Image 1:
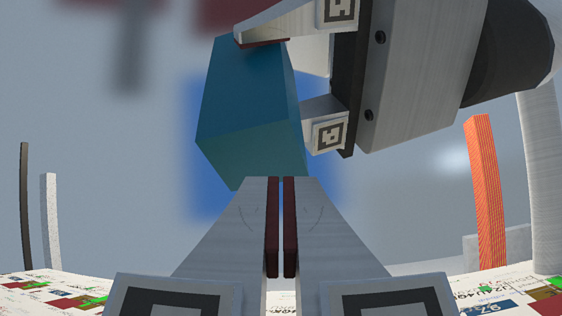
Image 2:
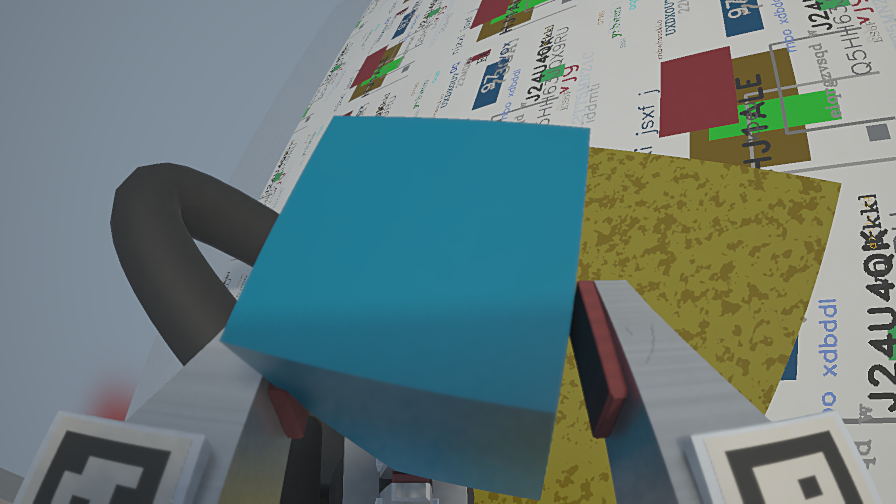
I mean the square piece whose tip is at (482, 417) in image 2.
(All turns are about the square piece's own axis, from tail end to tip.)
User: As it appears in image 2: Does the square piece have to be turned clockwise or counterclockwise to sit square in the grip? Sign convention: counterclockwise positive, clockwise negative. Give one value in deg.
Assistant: +14.0
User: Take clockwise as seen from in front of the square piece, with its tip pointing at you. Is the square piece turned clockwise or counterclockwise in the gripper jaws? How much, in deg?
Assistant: counterclockwise, 14.0 degrees
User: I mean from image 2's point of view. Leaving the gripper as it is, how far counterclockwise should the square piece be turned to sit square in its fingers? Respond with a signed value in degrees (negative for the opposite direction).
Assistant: +14.0
